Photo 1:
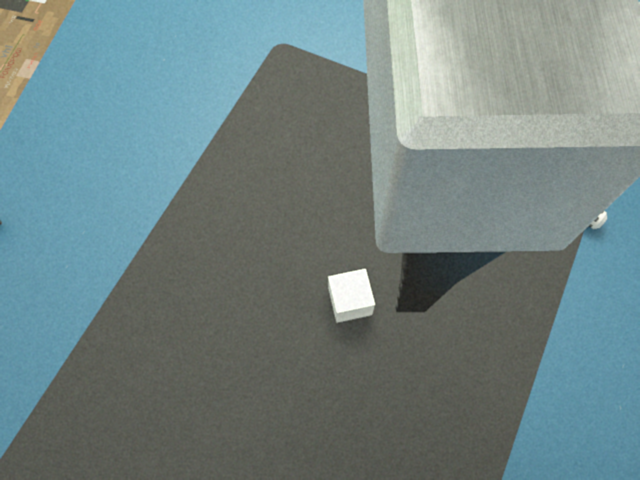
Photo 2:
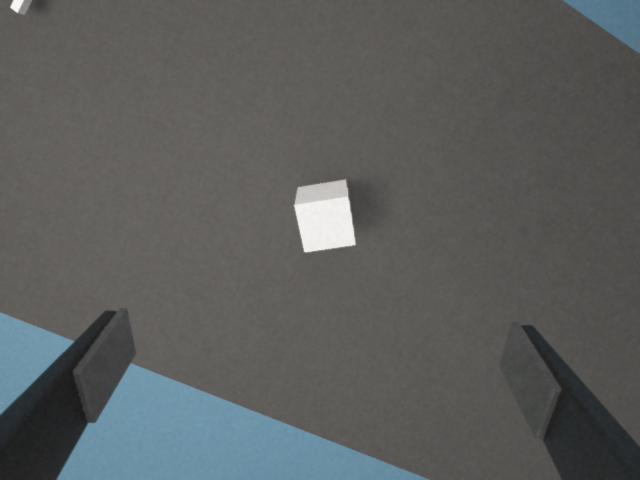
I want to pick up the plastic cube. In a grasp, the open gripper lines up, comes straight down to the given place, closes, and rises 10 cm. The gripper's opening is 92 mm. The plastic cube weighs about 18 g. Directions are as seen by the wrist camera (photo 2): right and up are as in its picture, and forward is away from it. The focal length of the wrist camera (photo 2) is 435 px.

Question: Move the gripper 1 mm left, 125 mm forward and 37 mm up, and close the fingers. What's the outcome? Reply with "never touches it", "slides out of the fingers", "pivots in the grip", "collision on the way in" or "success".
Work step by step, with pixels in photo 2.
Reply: Open fingertips: (232, 212) and (404, 217)
Their height above the table: 16 mm
Way in: clear.
The fingers overlap it by 11 mm from their tips.
Width at the pads: 28 mm
Once gripped, the pads press on it about 5° from head-on.
Weight: about 18 g
Center of mass: (325, 215), 1 mm horizontally from the middle of where it's gripped
The pads can hold that.
Answer: success

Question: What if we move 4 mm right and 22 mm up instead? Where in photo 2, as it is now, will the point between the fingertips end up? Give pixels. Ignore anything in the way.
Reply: (333, 249)
